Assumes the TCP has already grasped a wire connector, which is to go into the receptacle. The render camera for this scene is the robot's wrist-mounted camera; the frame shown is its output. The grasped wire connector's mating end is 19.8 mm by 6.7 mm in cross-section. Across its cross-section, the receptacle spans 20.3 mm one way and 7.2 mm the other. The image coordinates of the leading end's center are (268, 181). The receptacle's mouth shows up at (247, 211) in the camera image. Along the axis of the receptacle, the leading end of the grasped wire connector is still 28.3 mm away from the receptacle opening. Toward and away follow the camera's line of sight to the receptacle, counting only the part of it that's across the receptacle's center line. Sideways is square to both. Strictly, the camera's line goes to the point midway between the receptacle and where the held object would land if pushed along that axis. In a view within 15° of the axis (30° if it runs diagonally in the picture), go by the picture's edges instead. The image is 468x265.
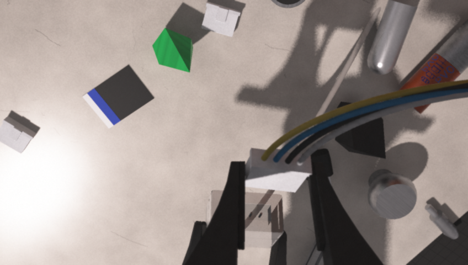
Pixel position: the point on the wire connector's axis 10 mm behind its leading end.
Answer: (276, 168)

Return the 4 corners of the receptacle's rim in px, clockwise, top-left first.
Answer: (223, 201), (270, 204), (271, 220), (223, 218)

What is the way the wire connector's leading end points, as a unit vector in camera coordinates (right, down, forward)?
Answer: [-0.23, 0.54, 0.81]

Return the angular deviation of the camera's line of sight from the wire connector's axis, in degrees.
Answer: 32

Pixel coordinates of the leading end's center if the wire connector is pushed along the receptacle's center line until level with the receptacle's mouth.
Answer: (253, 208)

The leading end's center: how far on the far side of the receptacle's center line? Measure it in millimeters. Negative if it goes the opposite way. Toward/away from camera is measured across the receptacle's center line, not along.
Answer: +3

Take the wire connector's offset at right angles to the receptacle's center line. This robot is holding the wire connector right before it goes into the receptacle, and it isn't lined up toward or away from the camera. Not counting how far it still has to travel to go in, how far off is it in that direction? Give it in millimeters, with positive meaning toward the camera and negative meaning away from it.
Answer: -3 mm

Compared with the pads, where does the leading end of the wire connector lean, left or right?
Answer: Left

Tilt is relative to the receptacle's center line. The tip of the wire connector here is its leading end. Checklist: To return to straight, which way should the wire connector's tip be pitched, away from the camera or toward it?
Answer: The tip should be pitched 5° away from the camera.

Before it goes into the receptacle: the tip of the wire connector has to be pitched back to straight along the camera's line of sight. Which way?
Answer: Away from the lens

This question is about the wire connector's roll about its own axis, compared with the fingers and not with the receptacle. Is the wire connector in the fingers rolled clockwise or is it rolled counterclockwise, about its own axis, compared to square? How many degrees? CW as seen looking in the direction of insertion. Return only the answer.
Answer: 1° counterclockwise
